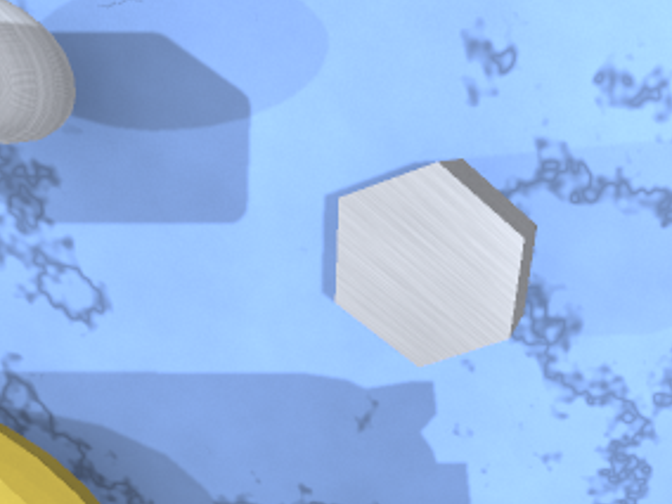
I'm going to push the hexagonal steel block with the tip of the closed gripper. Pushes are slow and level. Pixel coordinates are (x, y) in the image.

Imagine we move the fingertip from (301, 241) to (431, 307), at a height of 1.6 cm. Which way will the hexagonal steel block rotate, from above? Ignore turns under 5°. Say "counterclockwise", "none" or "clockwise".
counterclockwise
